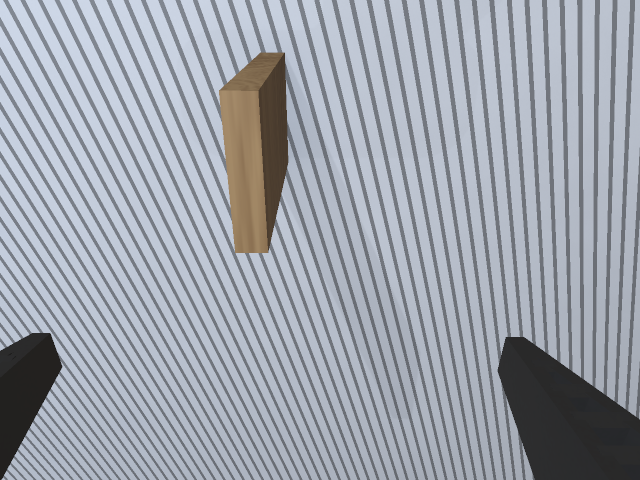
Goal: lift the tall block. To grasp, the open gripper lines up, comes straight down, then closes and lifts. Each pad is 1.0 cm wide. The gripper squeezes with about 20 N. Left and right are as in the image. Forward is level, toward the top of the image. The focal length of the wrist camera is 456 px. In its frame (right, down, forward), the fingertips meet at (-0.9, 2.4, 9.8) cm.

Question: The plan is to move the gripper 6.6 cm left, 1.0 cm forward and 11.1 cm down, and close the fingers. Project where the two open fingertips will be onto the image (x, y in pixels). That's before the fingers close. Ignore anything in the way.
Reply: (32, 149) and (259, 150)

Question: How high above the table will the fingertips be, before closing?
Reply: 7.7 cm

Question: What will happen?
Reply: A finger hits the tall block on the way in.

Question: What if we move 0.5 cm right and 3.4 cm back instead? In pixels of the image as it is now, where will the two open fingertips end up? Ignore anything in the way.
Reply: (114, 453) and (496, 457)

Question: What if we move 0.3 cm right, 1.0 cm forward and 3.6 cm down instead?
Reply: (123, 234) and (473, 236)

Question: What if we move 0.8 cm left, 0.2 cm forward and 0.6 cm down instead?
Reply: (34, 323) and (460, 327)

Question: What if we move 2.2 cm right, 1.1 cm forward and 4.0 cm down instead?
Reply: (197, 223) and (538, 225)

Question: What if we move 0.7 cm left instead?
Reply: (23, 349) and (467, 353)
